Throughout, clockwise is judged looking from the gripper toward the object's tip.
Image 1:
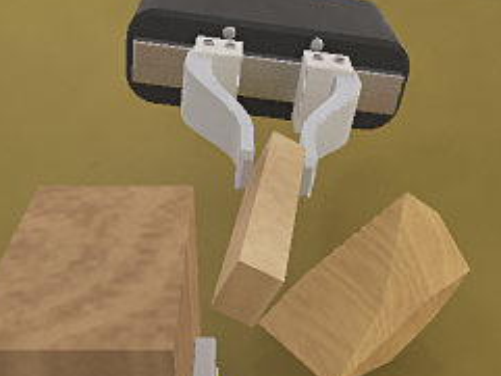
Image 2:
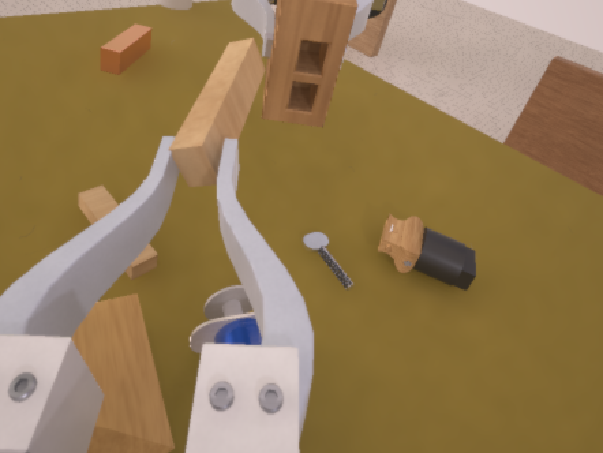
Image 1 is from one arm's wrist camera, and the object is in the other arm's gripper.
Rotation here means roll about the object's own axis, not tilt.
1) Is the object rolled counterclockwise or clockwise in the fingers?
Counterclockwise
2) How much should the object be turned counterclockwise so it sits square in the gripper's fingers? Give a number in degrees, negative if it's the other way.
-18
